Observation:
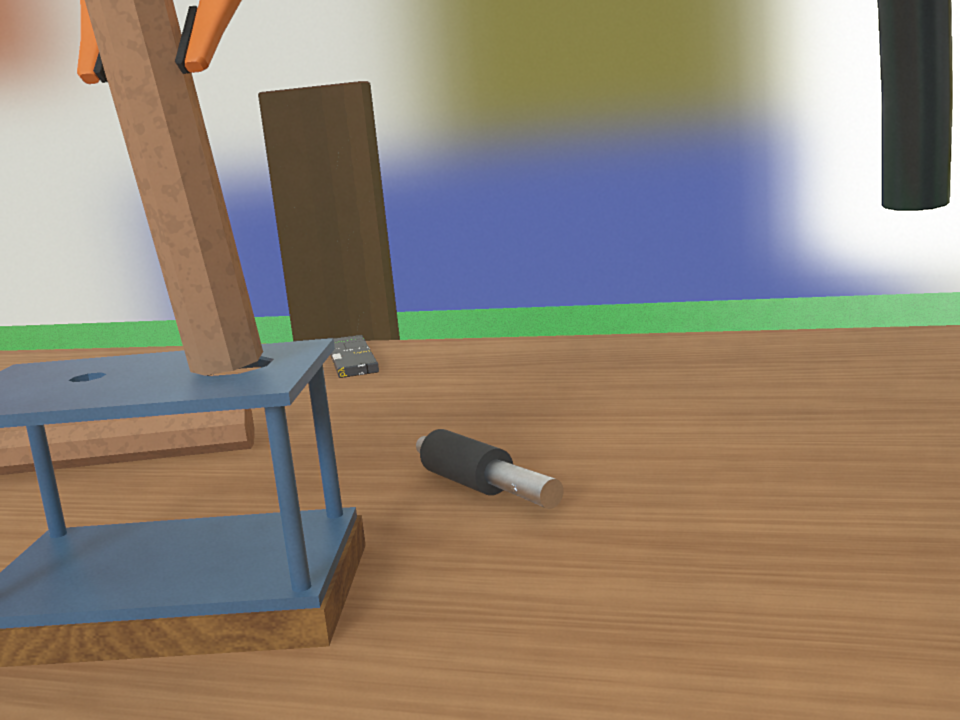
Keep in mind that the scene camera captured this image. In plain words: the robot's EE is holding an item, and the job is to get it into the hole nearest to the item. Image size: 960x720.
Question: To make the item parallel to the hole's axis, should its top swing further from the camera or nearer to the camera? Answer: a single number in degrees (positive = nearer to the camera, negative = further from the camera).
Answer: -3
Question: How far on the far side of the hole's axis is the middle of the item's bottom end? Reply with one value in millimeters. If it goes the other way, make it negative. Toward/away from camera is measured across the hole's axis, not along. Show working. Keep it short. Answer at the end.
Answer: Tip at (227, 361), hole at (234, 365)
Gap along the axis ≈ 2.1 mm
Pushed straight in, it lands at (228, 369)
Its miss has a component of 3.1 px nearer to the camera
Scale that way ≈ 0.8 px/mm
Offset = 3.1 / 0.8 = 3.9 mm
Answer: -3.9
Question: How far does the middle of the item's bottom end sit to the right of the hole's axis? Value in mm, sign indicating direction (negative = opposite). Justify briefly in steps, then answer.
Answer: Tip at (227, 361), hole at (234, 365)
Gap along the axis ≈ 2.1 mm
Pushed straight in, it lands at (228, 369)
Its miss has a component of 6.8 px to the left
Scale that way ≈ 3.8 px/mm
Offset = 6.8 / 3.8 = 1.8 mm
Answer: -1.8
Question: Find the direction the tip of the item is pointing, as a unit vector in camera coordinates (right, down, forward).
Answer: [0.17, 0.93, 0.33]
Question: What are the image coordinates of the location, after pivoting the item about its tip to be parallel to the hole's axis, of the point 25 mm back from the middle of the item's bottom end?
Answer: (212, 269)
